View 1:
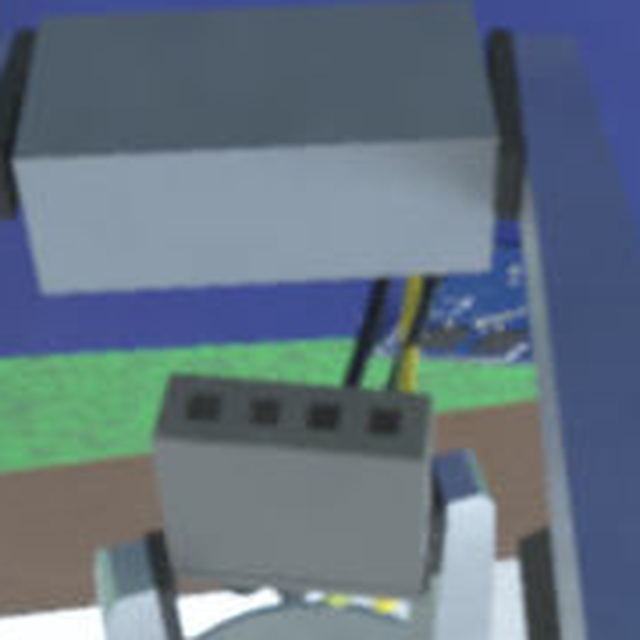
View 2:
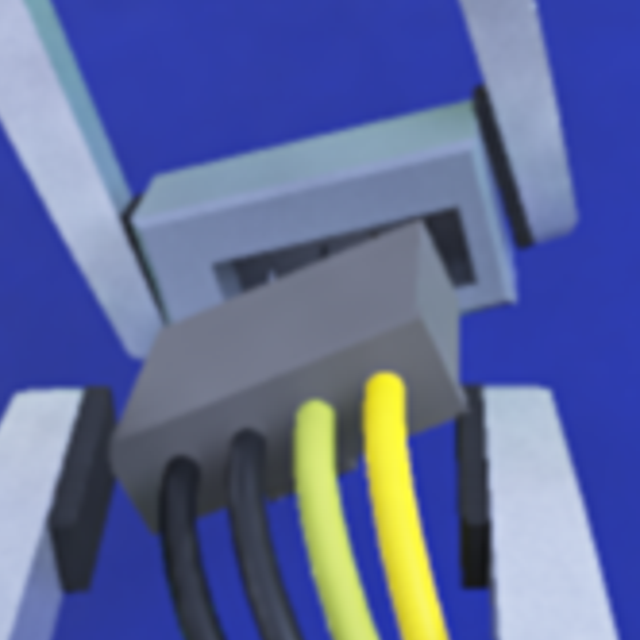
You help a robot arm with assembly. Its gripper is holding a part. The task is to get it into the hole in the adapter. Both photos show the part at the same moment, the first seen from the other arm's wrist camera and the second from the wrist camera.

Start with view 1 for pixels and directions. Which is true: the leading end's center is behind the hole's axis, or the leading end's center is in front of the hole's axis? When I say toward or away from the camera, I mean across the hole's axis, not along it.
in front

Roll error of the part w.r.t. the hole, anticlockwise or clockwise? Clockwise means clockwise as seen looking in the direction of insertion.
anticlockwise

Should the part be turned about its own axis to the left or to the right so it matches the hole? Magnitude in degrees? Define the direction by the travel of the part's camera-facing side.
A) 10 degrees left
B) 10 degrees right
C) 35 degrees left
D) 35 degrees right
B

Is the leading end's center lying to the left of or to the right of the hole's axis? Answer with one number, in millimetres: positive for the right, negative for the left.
-0.6

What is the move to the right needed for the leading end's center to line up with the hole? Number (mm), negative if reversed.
0.6

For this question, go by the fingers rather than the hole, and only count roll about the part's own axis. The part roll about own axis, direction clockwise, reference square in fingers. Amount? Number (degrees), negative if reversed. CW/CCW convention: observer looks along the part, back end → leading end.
-24

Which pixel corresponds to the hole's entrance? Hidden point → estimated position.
(287, 200)

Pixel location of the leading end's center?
(293, 414)

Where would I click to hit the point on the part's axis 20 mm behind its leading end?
(301, 531)

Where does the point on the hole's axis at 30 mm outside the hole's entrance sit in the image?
(299, 408)

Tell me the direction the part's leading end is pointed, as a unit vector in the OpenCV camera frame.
[0.00, -0.77, -0.64]

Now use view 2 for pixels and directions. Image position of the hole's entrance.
(344, 273)

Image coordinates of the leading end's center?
(307, 313)

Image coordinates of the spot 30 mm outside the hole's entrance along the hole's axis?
(323, 392)

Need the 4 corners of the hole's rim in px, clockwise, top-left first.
(210, 263), (458, 205), (478, 283), (235, 338)

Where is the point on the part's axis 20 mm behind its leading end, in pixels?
(287, 406)

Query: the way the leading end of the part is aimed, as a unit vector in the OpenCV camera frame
[0.01, -0.48, 0.88]

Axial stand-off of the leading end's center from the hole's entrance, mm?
23.8 mm

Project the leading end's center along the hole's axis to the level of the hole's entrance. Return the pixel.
(326, 227)

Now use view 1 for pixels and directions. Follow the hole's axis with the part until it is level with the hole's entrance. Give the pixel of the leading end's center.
(283, 243)
